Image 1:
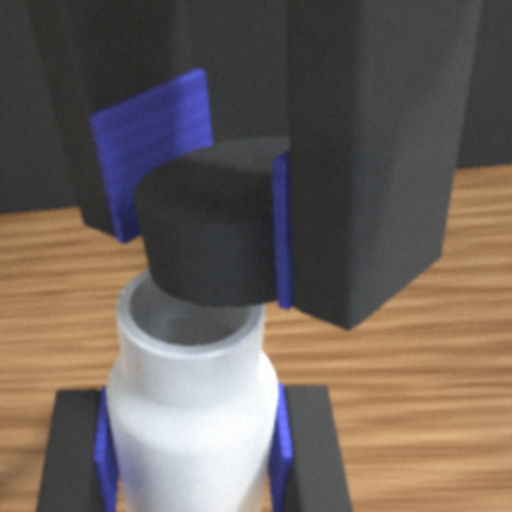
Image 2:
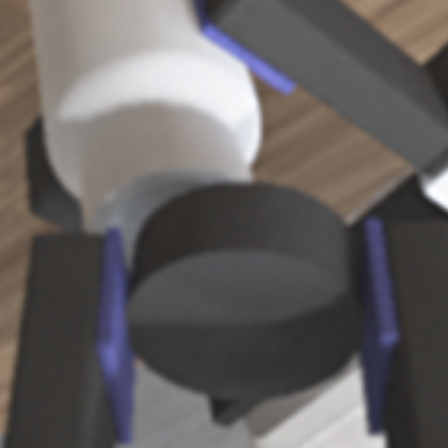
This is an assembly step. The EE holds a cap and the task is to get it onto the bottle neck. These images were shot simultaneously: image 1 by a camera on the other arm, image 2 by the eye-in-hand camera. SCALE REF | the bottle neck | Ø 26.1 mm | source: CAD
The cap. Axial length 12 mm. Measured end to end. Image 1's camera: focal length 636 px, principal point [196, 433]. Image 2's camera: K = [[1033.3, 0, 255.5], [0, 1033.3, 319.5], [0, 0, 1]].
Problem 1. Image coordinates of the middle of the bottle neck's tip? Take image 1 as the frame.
[190, 303]
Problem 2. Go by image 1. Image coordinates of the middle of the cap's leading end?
[248, 254]
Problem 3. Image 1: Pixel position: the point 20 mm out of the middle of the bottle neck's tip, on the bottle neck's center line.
[188, 199]
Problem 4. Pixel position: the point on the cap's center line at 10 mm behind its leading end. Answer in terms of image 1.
[241, 191]
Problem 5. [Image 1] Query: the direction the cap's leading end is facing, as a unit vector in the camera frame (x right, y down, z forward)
[0.15, 0.73, 0.66]
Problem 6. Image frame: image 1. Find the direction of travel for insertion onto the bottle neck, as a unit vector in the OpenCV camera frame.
[0.01, 0.62, 0.78]
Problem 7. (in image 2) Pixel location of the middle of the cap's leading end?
[246, 262]
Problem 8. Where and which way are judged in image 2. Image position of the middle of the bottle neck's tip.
[176, 233]
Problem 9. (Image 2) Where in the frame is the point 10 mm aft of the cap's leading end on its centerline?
[244, 318]
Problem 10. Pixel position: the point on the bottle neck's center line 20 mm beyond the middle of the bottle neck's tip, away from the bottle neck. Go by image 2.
[199, 339]
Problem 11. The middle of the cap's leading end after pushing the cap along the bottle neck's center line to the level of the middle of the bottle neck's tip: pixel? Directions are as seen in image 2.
[230, 202]
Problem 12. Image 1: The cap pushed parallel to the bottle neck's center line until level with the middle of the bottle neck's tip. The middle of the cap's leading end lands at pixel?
[244, 312]
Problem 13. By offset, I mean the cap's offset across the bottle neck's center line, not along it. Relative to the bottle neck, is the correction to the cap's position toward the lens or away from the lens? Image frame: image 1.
Away from the lens
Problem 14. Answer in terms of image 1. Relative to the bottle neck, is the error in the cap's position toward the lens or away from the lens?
Toward the lens
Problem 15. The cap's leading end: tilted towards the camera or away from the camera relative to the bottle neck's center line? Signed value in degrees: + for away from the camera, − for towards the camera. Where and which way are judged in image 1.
-9.3
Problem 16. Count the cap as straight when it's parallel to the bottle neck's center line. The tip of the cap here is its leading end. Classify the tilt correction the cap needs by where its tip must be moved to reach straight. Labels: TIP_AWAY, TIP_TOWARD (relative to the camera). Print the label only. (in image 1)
TIP_AWAY
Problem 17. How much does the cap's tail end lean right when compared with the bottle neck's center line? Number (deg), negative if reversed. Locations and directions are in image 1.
-8.8
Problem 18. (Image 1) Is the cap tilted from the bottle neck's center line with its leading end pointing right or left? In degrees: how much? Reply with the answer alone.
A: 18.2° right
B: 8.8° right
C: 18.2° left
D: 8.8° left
B
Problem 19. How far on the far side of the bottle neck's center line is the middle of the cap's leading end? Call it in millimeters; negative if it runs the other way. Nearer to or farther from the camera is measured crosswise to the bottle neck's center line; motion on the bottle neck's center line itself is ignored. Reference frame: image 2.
-3.8
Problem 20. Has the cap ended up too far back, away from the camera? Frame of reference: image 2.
No
